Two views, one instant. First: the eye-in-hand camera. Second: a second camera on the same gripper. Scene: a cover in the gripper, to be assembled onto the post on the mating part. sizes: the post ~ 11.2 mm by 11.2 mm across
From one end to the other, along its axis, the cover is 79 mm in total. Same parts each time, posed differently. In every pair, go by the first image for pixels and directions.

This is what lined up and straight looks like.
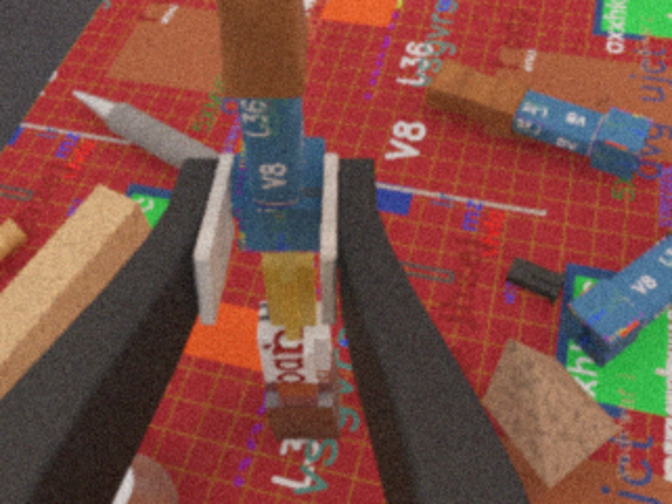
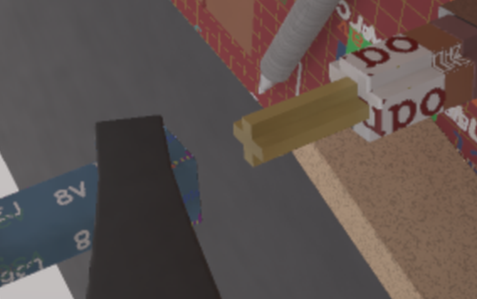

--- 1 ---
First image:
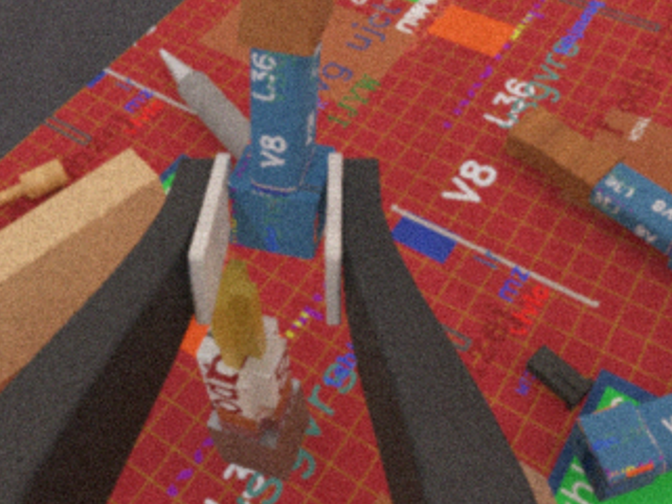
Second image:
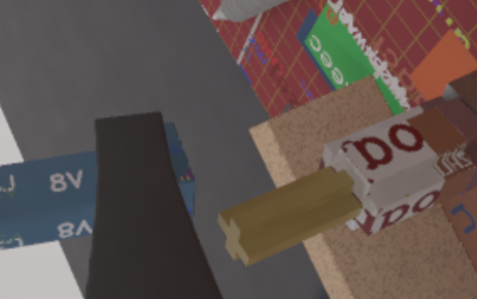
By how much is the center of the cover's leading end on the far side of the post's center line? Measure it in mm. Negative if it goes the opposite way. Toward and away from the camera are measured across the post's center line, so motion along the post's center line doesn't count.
8.4
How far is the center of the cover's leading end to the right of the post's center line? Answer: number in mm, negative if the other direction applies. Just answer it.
12.5
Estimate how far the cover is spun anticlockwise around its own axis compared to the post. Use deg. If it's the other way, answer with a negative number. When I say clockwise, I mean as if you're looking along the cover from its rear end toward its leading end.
6
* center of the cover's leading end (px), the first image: (281, 223)

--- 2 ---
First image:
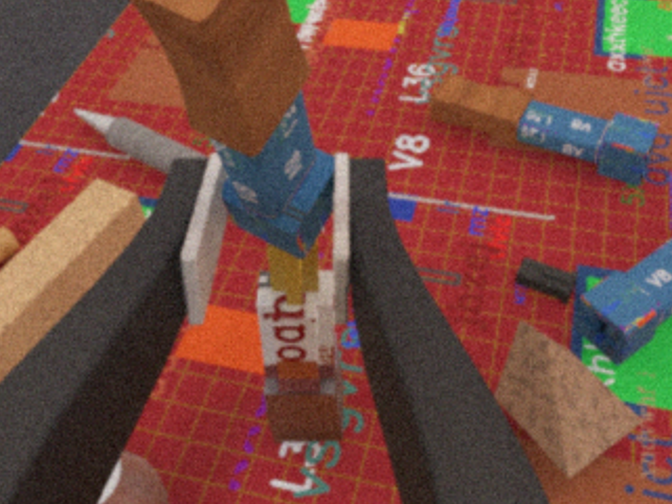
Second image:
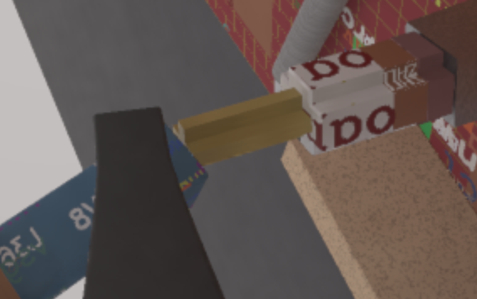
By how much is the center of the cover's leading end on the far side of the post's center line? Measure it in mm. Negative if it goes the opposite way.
-3.9
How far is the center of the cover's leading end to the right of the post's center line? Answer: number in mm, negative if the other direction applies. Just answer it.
-0.4
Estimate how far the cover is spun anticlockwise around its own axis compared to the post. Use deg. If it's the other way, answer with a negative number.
-30
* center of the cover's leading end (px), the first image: (288, 207)

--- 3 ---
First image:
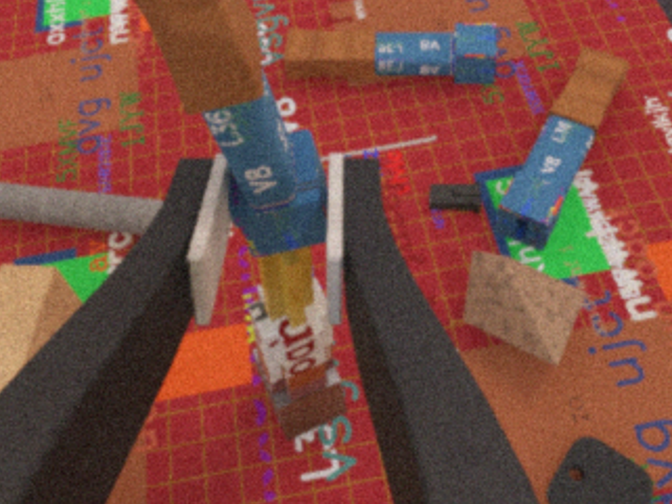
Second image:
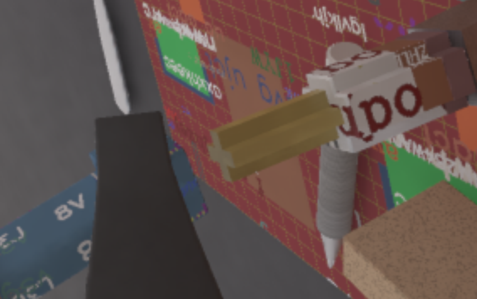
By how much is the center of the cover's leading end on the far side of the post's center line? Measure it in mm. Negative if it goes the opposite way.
0.4
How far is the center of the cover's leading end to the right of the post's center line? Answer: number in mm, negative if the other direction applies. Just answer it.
2.0
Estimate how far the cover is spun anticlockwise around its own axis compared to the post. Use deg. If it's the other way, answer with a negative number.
-17
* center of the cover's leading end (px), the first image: (289, 214)

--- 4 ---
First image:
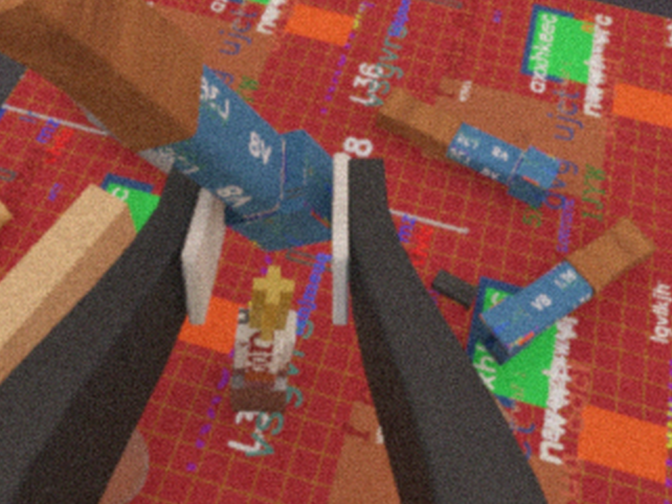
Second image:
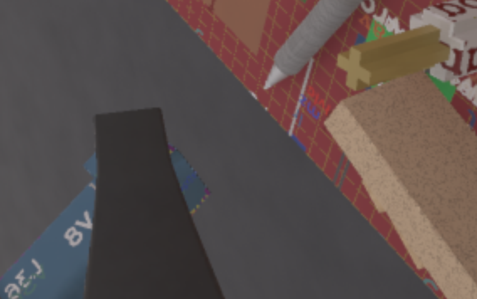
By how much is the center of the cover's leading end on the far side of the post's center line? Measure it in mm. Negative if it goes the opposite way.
-11.9
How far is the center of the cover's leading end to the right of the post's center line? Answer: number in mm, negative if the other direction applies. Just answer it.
3.2
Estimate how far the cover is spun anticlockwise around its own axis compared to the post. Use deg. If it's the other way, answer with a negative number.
0
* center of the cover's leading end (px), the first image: (301, 207)
